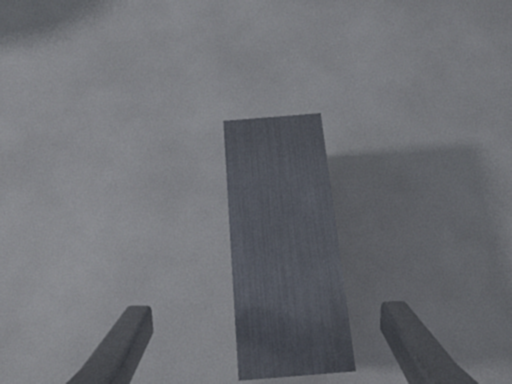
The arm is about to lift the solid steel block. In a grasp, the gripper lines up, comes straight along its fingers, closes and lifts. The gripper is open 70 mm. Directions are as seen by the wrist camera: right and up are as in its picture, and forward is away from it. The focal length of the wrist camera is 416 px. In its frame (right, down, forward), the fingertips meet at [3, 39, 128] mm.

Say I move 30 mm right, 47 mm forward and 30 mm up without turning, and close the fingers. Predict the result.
A finger hits the solid steel block on the way in.
